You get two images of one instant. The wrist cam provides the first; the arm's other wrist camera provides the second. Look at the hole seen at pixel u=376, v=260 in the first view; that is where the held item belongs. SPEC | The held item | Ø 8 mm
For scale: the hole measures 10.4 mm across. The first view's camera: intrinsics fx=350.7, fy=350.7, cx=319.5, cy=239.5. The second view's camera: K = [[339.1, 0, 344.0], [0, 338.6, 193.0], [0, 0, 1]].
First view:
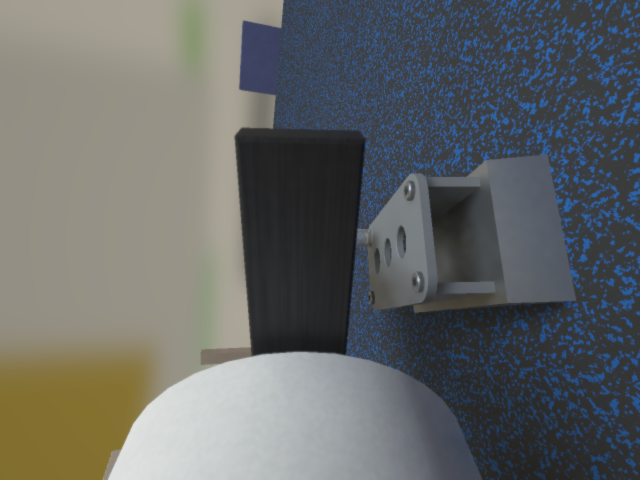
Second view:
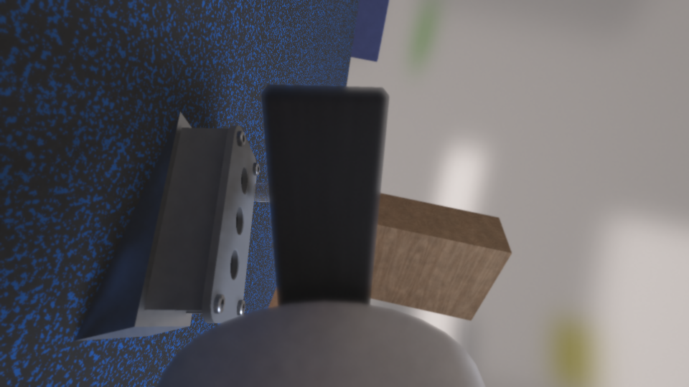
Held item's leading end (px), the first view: (370, 238)
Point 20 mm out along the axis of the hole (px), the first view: (328, 261)
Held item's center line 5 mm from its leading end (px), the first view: (359, 238)
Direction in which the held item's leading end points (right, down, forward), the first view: [0.99, -0.03, 0.11]
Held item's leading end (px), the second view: (255, 192)
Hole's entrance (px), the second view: (245, 180)
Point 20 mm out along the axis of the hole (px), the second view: (295, 181)
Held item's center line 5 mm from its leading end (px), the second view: (267, 192)
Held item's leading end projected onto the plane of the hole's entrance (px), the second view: (249, 192)
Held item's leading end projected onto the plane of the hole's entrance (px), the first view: (376, 238)

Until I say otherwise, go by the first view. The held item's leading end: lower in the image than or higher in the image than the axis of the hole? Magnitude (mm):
Higher, 9 mm

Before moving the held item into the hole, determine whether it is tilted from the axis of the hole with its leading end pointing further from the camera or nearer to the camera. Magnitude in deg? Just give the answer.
Further, 2°

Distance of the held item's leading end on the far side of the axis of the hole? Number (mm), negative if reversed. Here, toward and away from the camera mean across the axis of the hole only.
1
